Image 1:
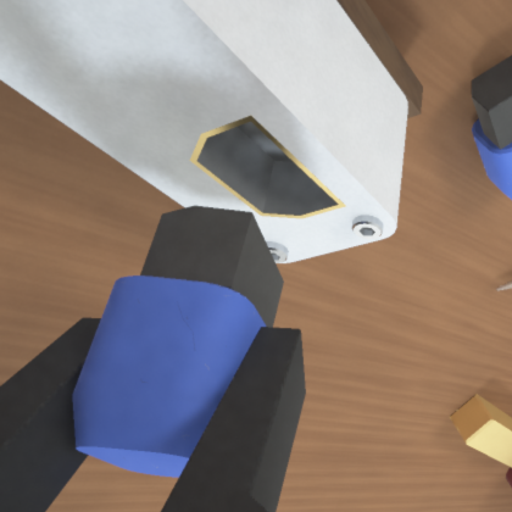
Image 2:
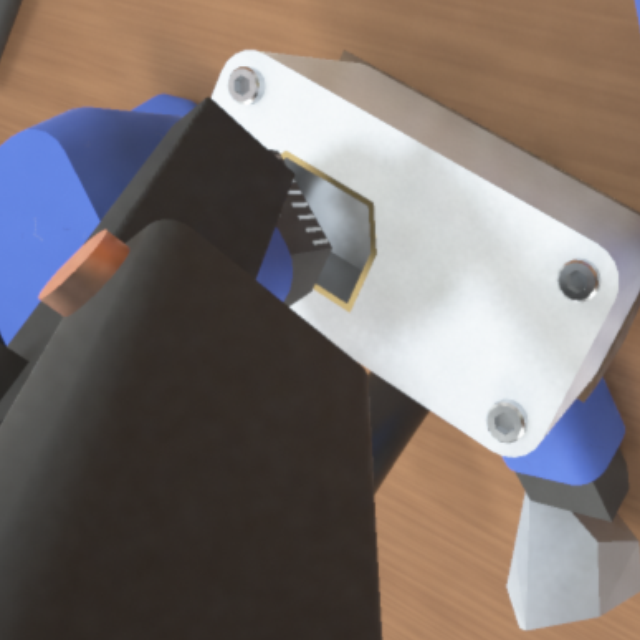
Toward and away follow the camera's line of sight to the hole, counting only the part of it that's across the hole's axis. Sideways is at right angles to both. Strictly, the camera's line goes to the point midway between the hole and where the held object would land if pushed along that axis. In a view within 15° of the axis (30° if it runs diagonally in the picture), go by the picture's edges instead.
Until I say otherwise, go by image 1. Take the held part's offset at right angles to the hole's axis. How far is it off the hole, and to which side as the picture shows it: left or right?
3 mm to the left

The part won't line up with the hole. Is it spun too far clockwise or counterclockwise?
It's spun 29° too far clockwise.

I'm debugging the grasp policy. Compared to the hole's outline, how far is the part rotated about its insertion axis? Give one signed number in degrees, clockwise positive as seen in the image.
29°

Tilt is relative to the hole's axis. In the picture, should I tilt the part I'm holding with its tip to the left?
Yes

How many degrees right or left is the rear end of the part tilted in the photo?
2° left.

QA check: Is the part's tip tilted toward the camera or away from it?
The tip is tilted 3° toward the camera.

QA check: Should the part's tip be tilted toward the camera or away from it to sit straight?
The tip should be tilted 3° away from the camera.

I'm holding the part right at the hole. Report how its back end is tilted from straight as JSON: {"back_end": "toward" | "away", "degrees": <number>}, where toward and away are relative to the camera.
{"back_end": "away", "degrees": 3}
